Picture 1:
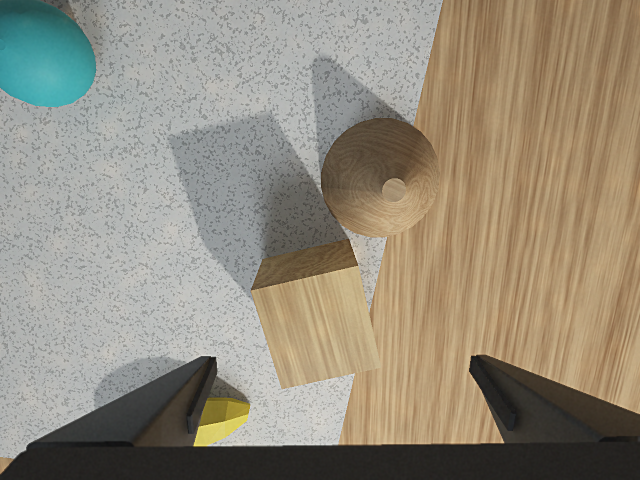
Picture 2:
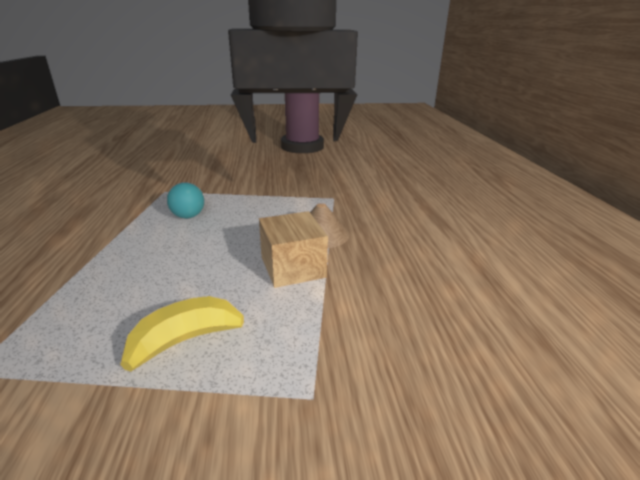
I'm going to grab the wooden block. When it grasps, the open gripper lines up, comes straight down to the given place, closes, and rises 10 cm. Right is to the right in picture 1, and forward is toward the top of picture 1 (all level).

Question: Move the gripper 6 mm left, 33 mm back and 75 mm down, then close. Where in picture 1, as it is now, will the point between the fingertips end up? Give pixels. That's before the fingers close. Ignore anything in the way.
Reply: (318, 333)

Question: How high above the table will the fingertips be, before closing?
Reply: 52 mm

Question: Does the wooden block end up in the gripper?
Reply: No.

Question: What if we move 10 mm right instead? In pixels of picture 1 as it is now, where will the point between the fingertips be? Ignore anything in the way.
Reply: (378, 363)

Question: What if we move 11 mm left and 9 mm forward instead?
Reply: (306, 338)

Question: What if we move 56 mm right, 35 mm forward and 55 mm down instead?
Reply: (468, 210)

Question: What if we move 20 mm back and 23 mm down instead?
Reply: (338, 374)

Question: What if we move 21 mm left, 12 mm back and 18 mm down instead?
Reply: (281, 364)

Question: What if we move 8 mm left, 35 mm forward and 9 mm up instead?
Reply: (317, 265)

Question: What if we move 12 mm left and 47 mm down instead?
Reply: (306, 297)
